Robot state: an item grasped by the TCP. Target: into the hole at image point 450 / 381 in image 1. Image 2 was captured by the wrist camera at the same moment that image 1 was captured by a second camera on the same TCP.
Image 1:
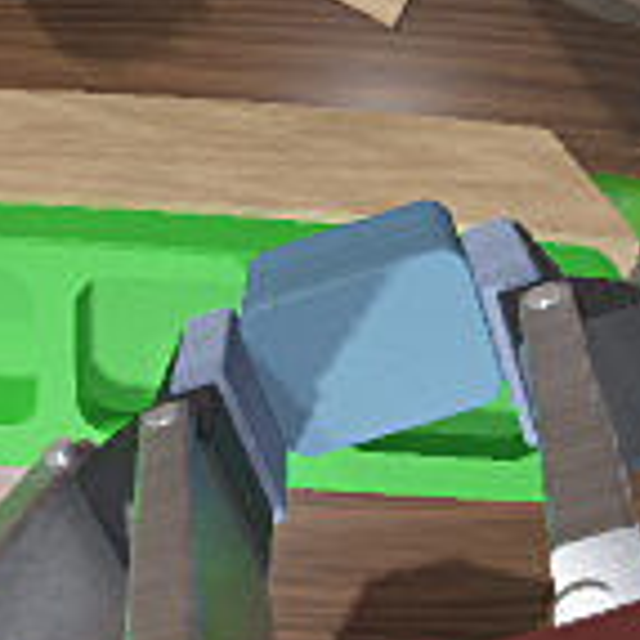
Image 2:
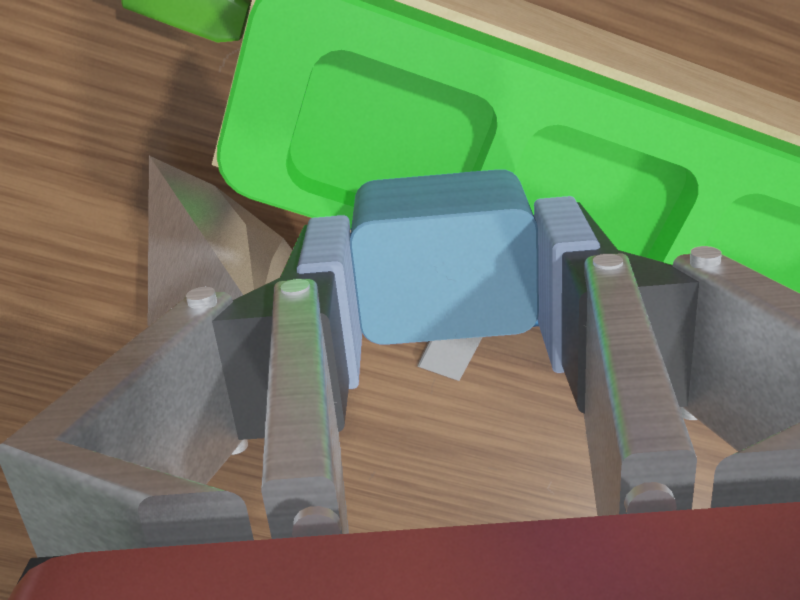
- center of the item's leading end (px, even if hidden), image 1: (365, 296)
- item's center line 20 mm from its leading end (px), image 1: (372, 348)
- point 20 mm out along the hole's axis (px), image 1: (464, 440)
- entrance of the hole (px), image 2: (390, 145)
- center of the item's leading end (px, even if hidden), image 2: (440, 232)
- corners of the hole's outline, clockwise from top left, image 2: (319, 40), (507, 105), (453, 238), (278, 183)
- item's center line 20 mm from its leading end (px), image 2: (445, 272)
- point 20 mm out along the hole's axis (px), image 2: (390, 177)
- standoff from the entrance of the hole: 0.02 cm
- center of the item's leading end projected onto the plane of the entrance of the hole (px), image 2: (440, 232)
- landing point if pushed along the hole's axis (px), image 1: (365, 296)
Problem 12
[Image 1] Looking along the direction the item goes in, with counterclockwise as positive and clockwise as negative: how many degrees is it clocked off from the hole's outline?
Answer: 24°
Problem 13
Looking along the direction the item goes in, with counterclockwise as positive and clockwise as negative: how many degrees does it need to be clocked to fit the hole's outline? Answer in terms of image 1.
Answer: -24°
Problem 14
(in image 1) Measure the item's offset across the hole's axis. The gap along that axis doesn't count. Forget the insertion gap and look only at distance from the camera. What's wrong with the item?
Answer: Too close to the camera.
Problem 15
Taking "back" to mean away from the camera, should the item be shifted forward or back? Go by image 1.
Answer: back
